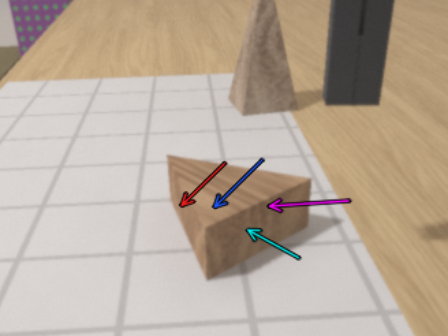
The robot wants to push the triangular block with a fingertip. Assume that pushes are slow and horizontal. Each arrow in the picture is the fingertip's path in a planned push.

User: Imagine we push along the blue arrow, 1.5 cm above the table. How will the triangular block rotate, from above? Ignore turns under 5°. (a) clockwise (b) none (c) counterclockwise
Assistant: c
